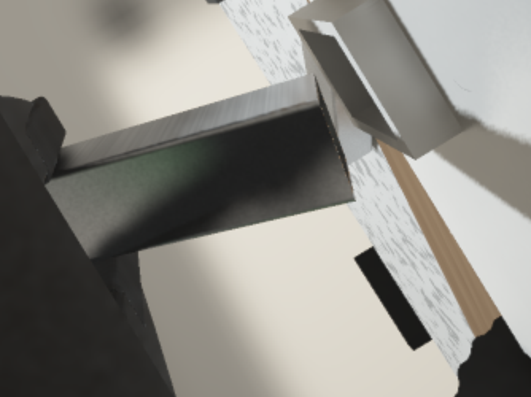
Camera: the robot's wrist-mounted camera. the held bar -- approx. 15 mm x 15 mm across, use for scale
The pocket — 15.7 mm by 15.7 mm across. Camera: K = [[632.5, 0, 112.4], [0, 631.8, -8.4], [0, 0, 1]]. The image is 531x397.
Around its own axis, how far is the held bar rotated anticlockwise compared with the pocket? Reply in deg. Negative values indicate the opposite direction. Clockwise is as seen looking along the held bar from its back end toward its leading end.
0
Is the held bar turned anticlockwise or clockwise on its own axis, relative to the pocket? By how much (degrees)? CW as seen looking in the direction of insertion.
0°
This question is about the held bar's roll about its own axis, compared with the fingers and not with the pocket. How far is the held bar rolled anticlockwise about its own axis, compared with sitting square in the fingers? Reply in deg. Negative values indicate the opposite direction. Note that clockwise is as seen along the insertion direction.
2
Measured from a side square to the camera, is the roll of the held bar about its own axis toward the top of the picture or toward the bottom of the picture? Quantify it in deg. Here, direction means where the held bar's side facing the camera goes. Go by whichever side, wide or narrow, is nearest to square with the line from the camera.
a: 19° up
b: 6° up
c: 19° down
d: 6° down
c
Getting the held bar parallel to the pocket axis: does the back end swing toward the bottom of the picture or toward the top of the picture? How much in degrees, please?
down, 16°
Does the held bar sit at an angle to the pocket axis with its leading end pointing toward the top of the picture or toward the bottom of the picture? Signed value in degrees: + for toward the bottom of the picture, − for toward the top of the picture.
16
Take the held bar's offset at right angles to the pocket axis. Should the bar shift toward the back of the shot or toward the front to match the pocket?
Toward the front
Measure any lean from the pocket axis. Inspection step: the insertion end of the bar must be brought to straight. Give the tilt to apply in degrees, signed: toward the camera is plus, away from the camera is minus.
-13°
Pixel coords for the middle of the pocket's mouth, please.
(344, 80)
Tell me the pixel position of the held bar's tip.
(333, 132)
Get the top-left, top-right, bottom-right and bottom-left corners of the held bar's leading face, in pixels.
(313, 71), (347, 160), (356, 204), (317, 99)
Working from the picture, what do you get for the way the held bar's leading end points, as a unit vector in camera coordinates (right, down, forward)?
[0.90, -0.33, -0.30]
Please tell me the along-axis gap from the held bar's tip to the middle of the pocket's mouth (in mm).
4 mm
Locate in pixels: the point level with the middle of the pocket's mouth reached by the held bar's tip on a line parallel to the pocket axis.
(360, 116)
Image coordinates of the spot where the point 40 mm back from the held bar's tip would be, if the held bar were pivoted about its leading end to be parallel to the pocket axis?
(96, 277)
